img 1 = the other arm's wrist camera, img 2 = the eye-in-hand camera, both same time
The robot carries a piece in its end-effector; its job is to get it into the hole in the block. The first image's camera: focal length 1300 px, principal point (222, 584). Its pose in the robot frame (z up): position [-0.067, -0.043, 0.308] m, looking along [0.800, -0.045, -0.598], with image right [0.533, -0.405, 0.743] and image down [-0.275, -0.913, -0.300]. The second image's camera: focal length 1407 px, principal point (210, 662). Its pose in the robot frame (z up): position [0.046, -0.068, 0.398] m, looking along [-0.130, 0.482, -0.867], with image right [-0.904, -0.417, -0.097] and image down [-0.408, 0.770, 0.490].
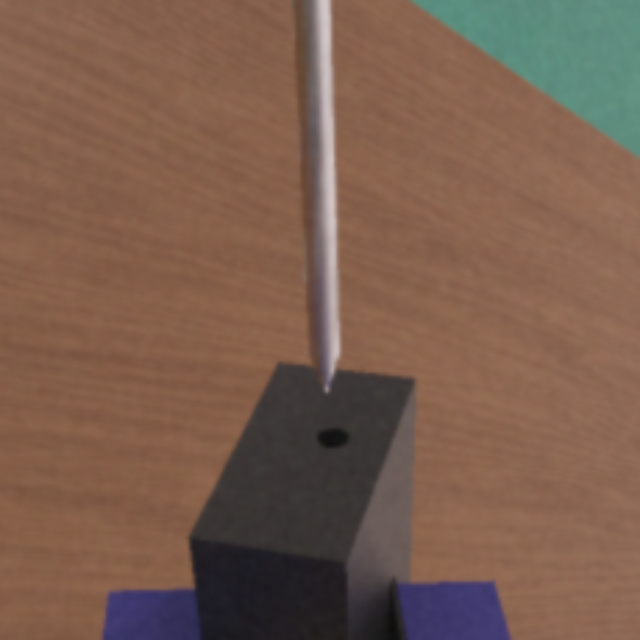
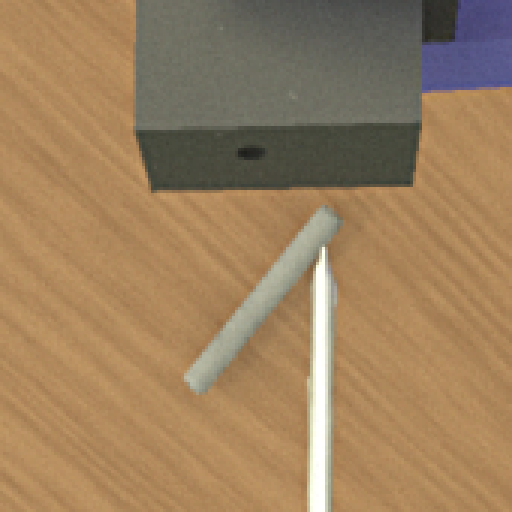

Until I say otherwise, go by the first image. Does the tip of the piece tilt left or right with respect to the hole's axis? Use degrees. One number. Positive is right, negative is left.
0
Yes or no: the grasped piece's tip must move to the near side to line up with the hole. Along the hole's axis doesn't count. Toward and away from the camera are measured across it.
no
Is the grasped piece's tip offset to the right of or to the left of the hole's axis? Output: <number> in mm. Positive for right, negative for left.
-0.6
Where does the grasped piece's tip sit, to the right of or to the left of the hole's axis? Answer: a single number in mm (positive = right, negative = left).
-0.6
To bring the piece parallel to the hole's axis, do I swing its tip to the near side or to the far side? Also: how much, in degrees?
far side, 1 degree
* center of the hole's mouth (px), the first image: (333, 438)
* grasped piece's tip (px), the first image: (325, 390)
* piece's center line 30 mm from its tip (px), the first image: (312, 46)
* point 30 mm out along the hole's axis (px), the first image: (326, 146)
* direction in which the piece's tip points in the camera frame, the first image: [0.08, 0.74, 0.67]
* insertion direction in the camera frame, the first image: [0.08, 0.73, 0.68]
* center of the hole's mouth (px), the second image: (251, 152)
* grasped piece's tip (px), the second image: (324, 247)
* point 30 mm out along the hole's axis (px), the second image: (249, 432)
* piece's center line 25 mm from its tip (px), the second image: (321, 486)
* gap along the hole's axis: 11.0 mm
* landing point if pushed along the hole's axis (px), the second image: (324, 144)
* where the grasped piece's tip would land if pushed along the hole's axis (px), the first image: (328, 488)
